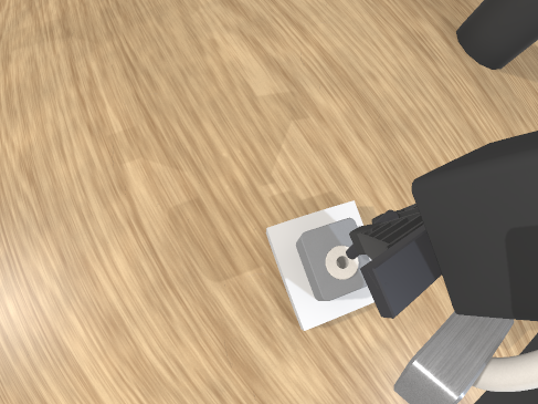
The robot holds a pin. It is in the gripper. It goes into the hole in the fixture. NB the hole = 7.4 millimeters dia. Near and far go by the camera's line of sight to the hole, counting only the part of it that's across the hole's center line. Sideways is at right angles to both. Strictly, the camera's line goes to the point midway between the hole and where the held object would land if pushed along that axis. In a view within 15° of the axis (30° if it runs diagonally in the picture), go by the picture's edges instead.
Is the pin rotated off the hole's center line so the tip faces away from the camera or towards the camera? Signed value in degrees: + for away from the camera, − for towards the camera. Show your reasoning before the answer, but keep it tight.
Tip at (351, 253)
30 mm back along its center line: (377, 230)
If it were straight, that would be at (369, 245)
The difference has a component of 13.8 px away from the camera
At about 1.93 px/mm, that's 13.8 / 1.93 = 7.2 mm
Its tail end leans asin(7.2 / 30) = 14° that way, so its tip points towards the camera
Answer: -14

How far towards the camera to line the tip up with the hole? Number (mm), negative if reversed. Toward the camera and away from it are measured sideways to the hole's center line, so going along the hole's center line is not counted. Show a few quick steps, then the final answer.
Tip at (351, 253), hole at (342, 262)
Gap along the axis ≈ 7.4 mm
Pushed straight in, it lands at (347, 255)
Its miss has a component of 7.6 px away from the camera
Scale that way ≈ 1.66 px/mm
Offset = 7.6 / 1.66 = 4.6 mm
Answer: +4.6

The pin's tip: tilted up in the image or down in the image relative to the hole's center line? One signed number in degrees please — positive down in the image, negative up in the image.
+10

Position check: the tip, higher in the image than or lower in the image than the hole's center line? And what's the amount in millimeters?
2.4 mm higher
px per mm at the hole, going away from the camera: 1.7
